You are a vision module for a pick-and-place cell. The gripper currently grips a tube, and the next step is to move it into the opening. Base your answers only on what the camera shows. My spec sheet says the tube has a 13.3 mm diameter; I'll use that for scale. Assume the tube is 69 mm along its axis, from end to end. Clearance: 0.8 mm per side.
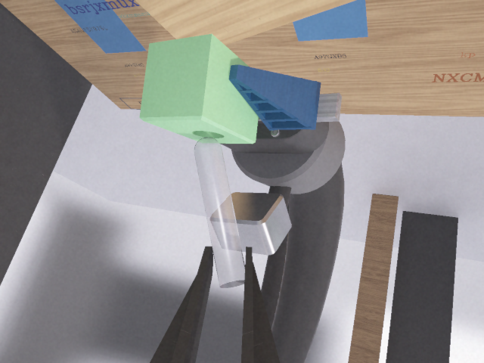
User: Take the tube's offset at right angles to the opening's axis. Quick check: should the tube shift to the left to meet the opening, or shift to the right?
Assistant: It should shift to the right.
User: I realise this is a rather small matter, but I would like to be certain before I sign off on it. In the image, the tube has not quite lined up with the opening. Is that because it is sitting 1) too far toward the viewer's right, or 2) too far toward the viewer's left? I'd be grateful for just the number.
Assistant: 2
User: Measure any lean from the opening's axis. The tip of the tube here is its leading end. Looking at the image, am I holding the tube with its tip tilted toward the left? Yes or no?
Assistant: Yes
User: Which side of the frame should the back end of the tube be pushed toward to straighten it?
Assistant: Left
